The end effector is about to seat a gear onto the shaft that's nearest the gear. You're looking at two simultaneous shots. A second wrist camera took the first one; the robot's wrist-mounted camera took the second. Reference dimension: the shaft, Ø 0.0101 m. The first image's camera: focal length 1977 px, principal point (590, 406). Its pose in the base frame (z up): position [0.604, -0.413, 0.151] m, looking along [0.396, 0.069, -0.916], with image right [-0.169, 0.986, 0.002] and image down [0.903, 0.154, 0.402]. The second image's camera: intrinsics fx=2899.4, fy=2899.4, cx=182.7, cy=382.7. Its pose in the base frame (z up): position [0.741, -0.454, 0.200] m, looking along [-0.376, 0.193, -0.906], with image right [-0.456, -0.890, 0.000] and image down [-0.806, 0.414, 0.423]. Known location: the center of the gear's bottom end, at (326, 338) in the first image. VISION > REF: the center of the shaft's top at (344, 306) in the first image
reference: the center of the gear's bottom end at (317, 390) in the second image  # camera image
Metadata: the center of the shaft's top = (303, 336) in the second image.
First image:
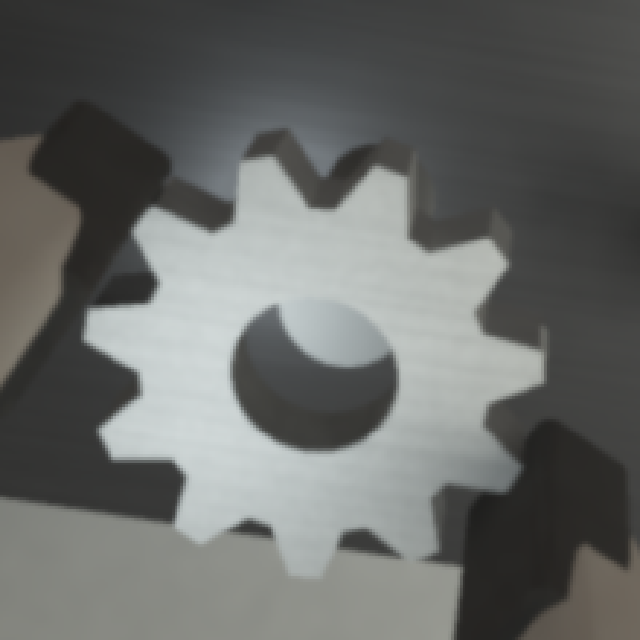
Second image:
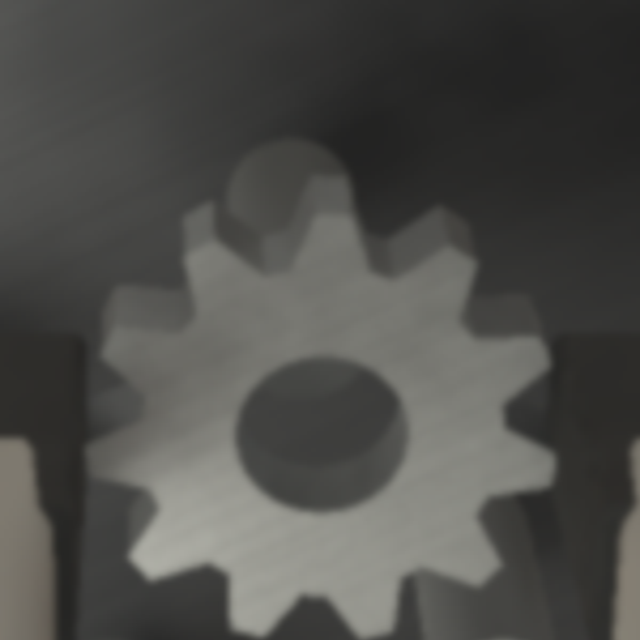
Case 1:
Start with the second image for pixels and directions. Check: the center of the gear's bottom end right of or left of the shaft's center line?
right
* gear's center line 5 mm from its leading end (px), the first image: (318, 364)
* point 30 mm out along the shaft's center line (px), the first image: (292, 473)
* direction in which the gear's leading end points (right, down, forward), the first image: [0.00, -0.40, 0.92]
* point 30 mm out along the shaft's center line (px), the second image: (320, 529)
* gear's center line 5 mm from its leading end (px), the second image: (320, 421)
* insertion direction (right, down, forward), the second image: [0.00, -0.42, 0.91]
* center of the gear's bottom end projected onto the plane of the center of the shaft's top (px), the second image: (312, 340)
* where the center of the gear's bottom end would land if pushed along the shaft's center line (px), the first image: (340, 297)
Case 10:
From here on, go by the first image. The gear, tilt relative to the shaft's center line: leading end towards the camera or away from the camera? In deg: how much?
0°
